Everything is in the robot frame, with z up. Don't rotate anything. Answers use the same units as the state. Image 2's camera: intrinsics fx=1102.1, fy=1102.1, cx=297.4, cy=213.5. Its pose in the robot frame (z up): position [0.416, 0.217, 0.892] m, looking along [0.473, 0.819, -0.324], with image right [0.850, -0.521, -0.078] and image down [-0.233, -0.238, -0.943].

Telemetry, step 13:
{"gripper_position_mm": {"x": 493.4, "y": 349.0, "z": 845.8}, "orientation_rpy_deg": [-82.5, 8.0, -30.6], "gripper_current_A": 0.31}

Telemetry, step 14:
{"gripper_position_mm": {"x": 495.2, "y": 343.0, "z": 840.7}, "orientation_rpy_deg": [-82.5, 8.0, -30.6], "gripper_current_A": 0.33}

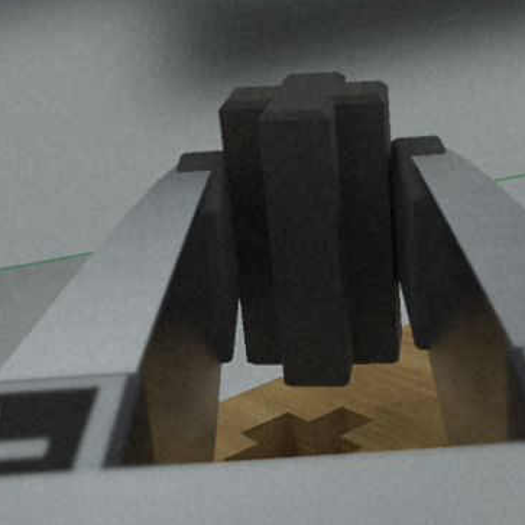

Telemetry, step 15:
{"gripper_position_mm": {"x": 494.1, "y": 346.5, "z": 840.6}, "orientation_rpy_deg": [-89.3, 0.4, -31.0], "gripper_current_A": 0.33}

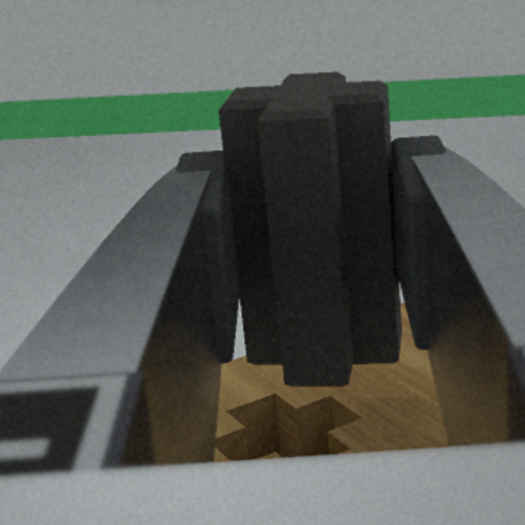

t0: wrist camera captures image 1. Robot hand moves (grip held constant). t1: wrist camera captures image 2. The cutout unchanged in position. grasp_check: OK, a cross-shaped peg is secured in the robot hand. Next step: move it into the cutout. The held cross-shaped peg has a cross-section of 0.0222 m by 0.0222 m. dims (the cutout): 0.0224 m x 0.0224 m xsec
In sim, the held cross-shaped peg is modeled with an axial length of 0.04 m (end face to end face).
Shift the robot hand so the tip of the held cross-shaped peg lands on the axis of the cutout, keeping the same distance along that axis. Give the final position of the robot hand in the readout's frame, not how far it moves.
{"x": 489.3, "y": 352.4, "z": 840.6}
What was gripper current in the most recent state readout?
0.33 A
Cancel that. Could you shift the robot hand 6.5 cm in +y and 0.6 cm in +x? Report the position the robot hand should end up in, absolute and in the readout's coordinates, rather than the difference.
{"x": 500.1, "y": 411.5, "z": 840.6}
